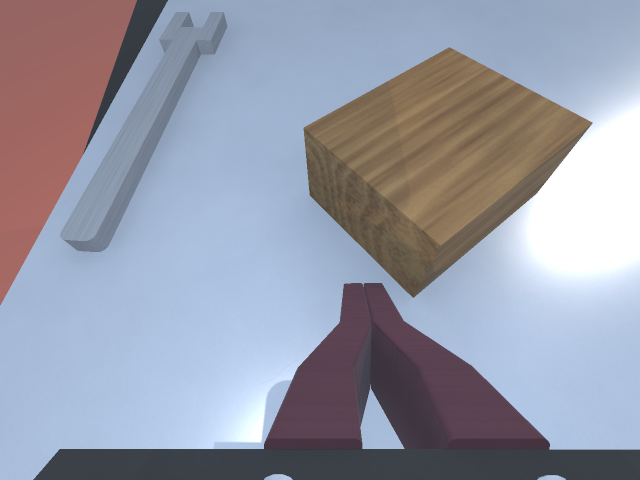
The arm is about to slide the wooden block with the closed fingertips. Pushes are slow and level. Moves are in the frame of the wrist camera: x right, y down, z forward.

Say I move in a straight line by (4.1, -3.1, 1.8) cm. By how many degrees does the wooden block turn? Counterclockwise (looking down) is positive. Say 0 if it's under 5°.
27
